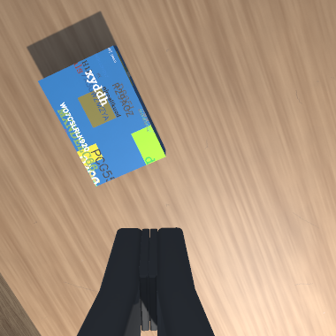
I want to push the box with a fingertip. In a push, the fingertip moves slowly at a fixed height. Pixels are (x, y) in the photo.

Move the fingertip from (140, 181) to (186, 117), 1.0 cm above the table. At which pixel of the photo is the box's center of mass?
(106, 117)

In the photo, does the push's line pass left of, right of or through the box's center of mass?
Right of it

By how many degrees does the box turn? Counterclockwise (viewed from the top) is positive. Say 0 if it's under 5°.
27
